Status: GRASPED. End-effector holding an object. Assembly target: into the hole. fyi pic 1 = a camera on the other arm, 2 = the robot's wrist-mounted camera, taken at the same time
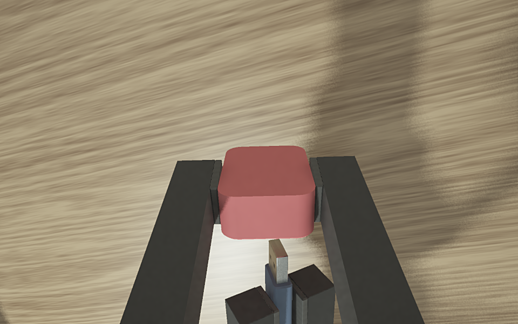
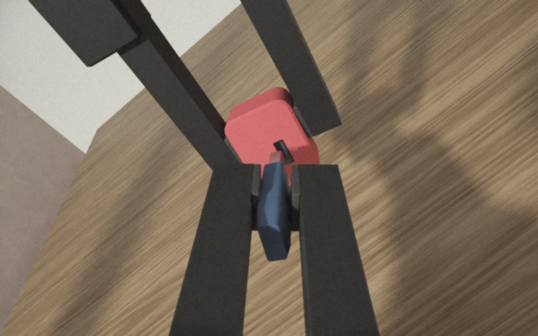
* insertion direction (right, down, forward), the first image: [-0.03, -0.92, -0.40]
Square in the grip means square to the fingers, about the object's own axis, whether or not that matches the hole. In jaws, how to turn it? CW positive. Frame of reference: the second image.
+14°
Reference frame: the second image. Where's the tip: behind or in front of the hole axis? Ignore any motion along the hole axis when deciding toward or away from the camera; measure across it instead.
in front
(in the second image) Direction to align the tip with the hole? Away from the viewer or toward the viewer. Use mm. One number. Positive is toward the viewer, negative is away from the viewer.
-3.9
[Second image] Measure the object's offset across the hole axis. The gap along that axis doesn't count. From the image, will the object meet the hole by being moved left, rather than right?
No
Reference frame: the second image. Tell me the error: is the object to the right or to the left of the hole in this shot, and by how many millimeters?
To the left, 1.8 millimeters
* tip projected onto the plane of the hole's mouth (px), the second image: x=279, y=144
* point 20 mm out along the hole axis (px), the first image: x=277, y=247
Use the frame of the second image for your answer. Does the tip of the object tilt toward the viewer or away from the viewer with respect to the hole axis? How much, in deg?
away, 2°
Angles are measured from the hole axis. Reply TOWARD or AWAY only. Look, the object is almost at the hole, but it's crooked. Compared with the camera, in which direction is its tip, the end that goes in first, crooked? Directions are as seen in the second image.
AWAY
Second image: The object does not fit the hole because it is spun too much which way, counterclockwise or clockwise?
clockwise
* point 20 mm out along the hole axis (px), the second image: x=283, y=177
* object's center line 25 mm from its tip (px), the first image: x=278, y=300
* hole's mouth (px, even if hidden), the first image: x=276, y=203
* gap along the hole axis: 16.6 mm
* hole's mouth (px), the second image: x=283, y=152
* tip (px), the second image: x=279, y=164
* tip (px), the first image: x=278, y=247
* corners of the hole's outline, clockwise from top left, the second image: x=272, y=143, x=282, y=138, x=295, y=161, x=285, y=165
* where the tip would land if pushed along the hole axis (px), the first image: x=277, y=209
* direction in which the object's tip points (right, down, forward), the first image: [-0.02, -0.93, -0.36]
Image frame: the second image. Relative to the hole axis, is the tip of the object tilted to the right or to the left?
right
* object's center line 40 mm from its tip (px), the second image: x=273, y=230
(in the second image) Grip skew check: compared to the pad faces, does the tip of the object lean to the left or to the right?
right
